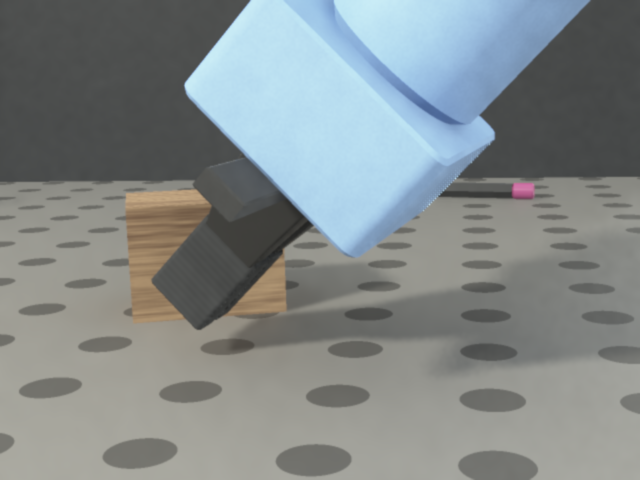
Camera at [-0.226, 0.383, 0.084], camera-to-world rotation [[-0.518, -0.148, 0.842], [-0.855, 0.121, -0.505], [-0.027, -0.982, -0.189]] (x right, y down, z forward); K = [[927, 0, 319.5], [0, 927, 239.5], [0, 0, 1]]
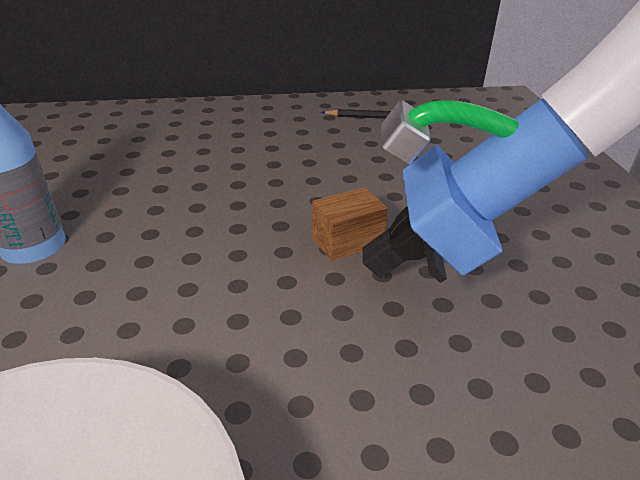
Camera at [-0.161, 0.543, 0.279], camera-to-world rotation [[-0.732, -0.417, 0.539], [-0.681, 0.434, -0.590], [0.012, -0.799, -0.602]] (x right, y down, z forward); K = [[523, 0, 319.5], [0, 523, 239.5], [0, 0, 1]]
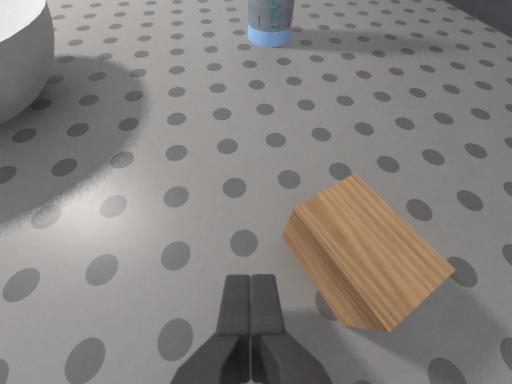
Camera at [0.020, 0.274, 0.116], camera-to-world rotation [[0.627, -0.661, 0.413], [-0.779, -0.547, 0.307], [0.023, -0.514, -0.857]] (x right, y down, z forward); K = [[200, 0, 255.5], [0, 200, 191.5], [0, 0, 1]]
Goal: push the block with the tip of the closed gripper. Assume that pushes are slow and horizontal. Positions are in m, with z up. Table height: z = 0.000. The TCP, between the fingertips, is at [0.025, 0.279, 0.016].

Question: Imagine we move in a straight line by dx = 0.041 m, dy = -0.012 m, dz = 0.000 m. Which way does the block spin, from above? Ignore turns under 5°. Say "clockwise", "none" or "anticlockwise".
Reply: clockwise

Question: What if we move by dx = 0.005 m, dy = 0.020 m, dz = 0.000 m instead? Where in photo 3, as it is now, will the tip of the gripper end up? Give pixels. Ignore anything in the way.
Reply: [226, 256]
